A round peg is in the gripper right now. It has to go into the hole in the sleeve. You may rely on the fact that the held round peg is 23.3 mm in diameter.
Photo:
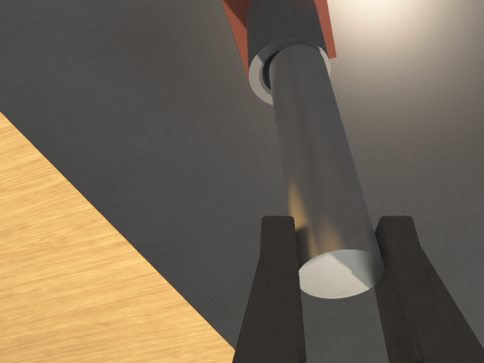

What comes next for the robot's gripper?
Move the round peg 3.4 mm left and 5.2 mm away from the camera. Then guide it straight in.
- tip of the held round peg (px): (297, 70)
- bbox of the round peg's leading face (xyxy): [269, 44, 325, 93]
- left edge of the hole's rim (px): (262, 79)
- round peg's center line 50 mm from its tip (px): (314, 151)
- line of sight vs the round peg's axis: 33°
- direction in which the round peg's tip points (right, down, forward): [-0.03, -0.71, 0.70]
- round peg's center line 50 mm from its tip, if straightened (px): (310, 155)
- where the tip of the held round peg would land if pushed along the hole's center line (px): (295, 63)
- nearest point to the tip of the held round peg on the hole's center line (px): (290, 82)
